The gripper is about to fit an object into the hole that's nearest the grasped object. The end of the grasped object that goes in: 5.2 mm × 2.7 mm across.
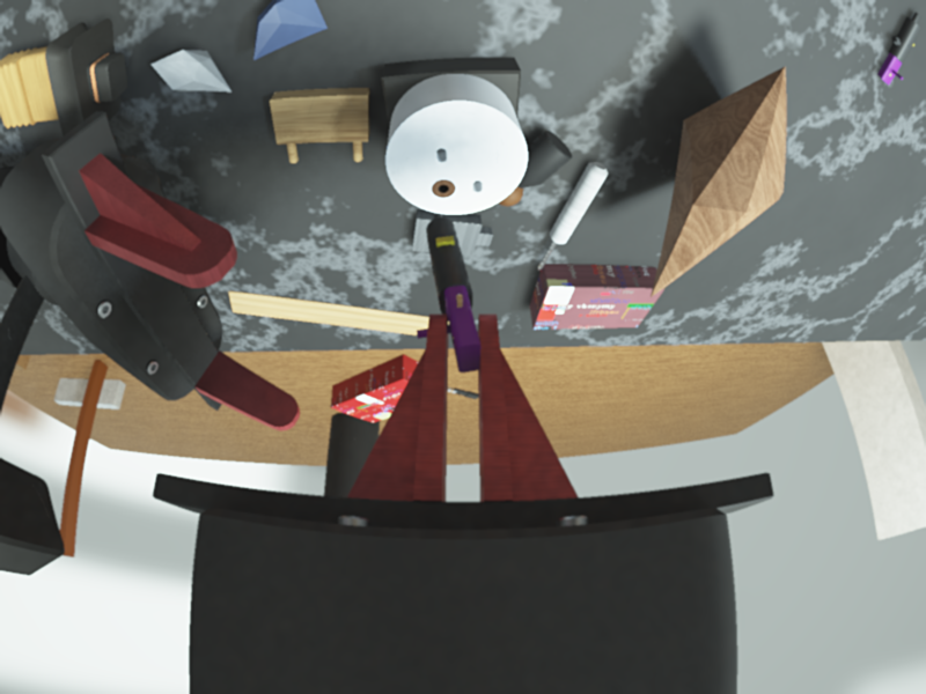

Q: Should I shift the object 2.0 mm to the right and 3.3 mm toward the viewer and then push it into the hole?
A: No. Tilt the object's back end 6° to the left and 7° away from the viewer, pivoting on its leading end. Then make that move, and push it straight in.
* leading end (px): (437, 220)
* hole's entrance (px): (441, 155)
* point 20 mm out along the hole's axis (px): (443, 191)
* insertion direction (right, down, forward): [-0.07, -0.87, 0.49]
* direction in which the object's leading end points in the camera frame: [-0.18, -0.80, 0.58]
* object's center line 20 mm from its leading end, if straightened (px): (439, 272)
